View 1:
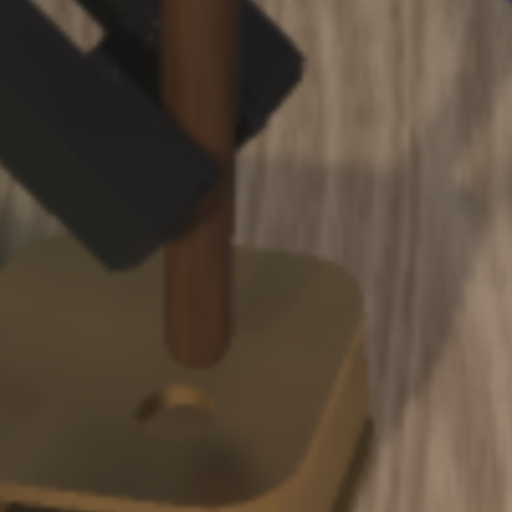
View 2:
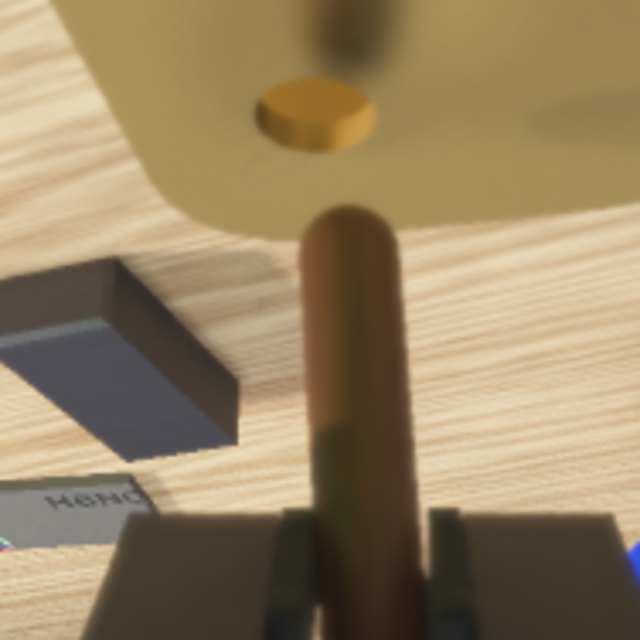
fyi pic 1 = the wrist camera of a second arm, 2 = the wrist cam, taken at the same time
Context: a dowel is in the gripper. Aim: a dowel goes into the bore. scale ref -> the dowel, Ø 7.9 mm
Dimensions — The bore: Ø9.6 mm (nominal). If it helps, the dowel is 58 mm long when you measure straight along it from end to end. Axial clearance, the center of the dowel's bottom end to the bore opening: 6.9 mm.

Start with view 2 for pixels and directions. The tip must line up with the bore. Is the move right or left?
left

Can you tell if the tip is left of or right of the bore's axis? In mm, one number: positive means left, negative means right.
-2.5
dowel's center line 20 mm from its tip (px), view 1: [198, 221]

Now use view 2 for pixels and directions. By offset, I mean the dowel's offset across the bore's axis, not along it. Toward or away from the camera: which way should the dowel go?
Toward the camera
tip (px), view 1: [197, 361]
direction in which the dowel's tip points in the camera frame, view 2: [-0.06, -0.95, 0.30]
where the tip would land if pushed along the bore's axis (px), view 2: [346, 136]
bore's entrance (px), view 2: [315, 116]

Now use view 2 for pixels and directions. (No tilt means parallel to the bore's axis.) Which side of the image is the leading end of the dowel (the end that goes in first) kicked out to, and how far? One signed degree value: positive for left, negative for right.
4°

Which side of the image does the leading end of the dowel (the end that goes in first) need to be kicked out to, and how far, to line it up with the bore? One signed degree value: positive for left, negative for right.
-4°

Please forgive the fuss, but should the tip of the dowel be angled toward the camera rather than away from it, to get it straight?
No

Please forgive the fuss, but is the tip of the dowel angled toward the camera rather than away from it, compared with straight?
Yes
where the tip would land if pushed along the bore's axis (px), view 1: [204, 405]
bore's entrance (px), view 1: [176, 412]
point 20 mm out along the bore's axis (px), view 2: [311, 343]
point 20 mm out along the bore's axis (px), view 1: [153, 280]
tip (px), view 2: [346, 210]

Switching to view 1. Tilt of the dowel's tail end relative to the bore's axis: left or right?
right
